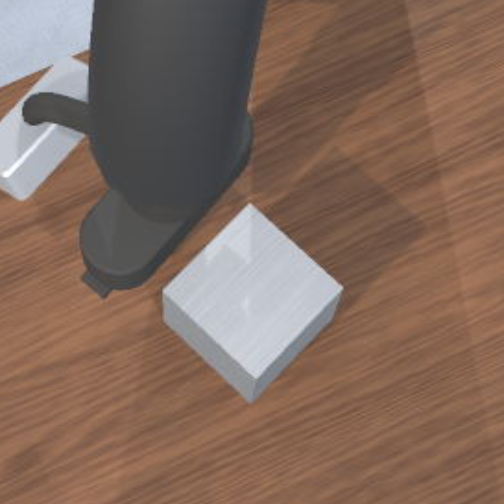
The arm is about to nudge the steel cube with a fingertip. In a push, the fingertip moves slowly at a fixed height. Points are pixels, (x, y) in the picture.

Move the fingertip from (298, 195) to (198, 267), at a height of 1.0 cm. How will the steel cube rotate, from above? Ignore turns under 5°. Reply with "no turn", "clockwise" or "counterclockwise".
counterclockwise
